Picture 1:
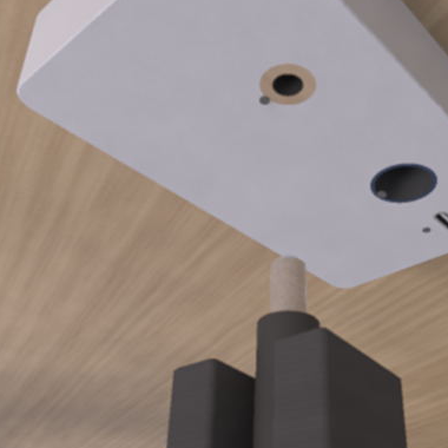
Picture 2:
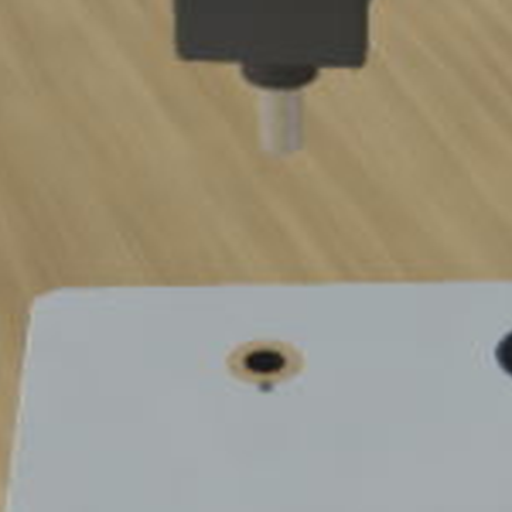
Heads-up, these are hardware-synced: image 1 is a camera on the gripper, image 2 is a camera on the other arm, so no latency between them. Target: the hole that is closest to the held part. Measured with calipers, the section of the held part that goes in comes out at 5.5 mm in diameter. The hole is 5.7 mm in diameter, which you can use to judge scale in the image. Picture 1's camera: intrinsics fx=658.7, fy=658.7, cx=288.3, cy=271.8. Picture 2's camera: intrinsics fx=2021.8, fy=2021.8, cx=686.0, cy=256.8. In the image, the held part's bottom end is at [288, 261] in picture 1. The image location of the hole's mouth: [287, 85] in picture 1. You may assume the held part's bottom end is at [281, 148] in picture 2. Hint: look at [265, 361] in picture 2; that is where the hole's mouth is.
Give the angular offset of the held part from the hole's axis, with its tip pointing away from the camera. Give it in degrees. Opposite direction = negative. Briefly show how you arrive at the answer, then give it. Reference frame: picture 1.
If it were straight, the held part would be seen about 60° from end-on
It's seen about 59° from end-on
Its tail end leans 60 - 59 = 1° closer to the camera, so its tip points farther from the camera
Final answer: 1

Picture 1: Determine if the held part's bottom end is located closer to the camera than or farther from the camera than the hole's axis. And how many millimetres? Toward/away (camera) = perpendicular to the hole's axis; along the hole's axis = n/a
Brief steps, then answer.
Picture 1: tip at [288, 261], hole at [287, 85]
Picture 2: tip at [281, 148], hole at [265, 361]
Let g be the gap along the axis, d the offset away from picture 1's camera, and s the offset to the right in picture 1
s ≈ 0.4 mm
In picture 1 it looks 26.8 mm out along the axis: 0.71 g + 0.7 d = 26.8
In picture 2 it looks 26.9 mm out along the axis: 0.79 g - 0.4 d + 0.47 s = 26.9
Solving: g = 35.1 mm, d = 2.6 mm
Final answer: 2.6 mm farther
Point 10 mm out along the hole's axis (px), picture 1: [287, 127]
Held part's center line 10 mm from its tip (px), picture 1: [288, 318]
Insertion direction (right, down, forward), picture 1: [0.01, -0.88, 0.48]
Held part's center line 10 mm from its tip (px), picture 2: [280, 79]
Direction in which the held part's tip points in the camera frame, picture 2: [-0.10, 0.83, 0.55]
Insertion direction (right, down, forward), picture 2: [-0.11, 0.82, 0.56]
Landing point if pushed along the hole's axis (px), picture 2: [281, 367]
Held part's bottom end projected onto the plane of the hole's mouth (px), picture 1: [290, 95]
